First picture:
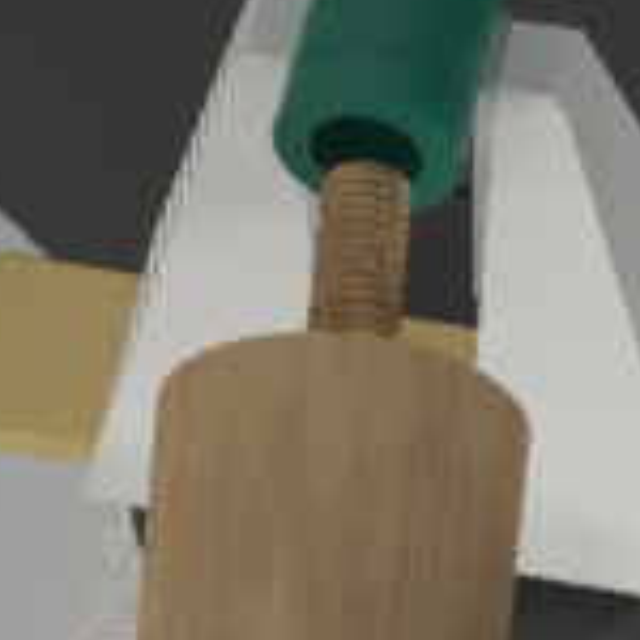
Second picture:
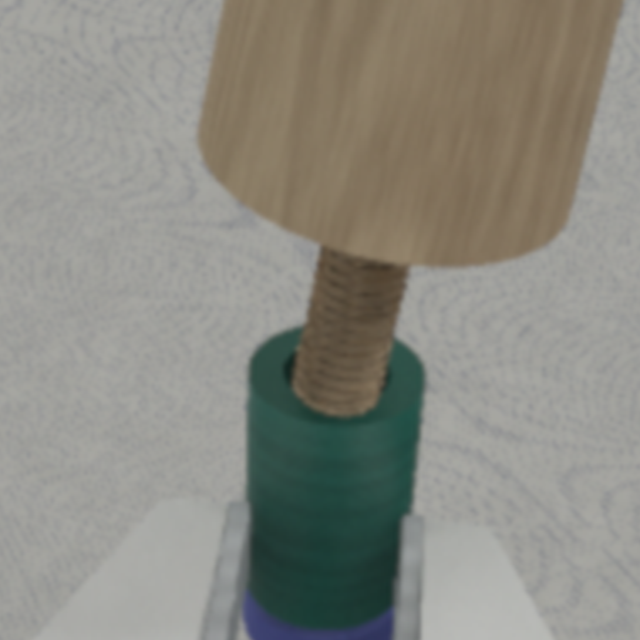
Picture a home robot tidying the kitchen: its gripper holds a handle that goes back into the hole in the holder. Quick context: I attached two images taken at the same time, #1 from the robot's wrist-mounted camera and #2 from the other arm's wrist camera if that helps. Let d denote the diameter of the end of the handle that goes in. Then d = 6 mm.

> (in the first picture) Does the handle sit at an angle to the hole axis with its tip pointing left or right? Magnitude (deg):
Left, 7°
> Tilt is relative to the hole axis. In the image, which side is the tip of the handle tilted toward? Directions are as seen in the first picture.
Left
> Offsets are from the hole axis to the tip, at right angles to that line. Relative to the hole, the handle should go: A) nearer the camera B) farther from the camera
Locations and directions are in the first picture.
A
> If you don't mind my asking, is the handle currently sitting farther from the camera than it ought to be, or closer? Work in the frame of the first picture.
farther
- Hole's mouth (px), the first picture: (366,154)
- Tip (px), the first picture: (366,187)
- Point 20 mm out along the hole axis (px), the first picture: (294,424)
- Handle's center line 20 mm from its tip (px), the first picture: (339,463)
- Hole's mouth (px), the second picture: (337,371)
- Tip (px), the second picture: (335,389)
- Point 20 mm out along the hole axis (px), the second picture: (354,103)
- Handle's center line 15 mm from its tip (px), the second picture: (379,197)
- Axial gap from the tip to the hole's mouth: 0.5 mm
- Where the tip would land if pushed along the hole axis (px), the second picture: (335,395)
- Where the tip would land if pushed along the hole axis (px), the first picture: (368,181)
